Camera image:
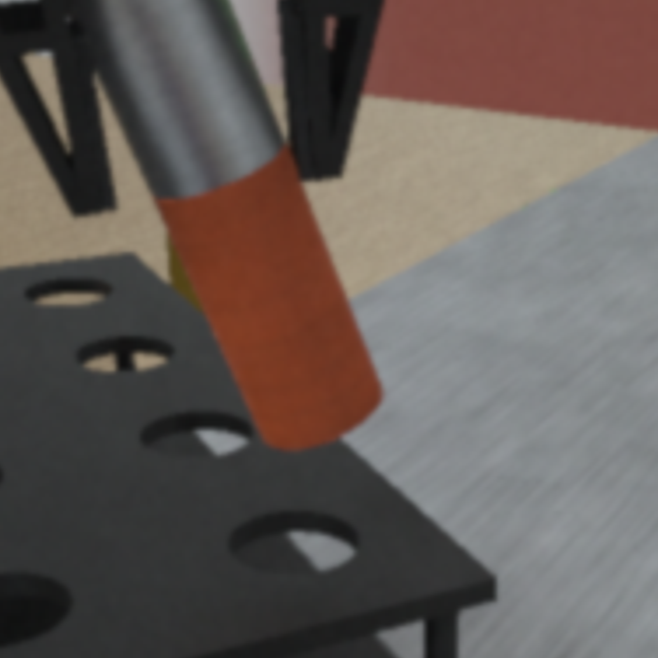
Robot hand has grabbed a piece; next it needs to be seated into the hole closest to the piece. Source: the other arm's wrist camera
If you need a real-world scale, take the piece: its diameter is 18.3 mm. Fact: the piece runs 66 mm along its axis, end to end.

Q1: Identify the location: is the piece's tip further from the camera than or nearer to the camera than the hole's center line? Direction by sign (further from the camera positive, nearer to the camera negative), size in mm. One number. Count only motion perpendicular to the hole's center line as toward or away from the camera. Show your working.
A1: Tip at (323, 413), hole at (293, 540)
Gap along the axis ≈ 17.6 mm
Pushed straight in, it lands at (325, 524)
Its miss has a component of 15.7 px further from the camera
Scale that way ≈ 3.31 px/mm
Offset = 15.7 / 3.31 = 4.7 mm
=> +4.7

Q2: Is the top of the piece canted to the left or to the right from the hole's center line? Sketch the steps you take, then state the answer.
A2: Tip at (323, 413)
50 mm back along its center line: (177, 72)
If it were straight, that would be at (317, 42)
The difference has a component of 139.7 px to the left
At about 8.25 px/mm, that's 139.7 / 8.25 = 16.9 mm
Its top leans asin(16.9 / 50) = 20° that way, so its tip points to the right
=> left

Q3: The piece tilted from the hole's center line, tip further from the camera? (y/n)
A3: yes
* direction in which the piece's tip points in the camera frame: [0.31, 0.80, 0.52]
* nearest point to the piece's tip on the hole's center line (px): (290, 428)
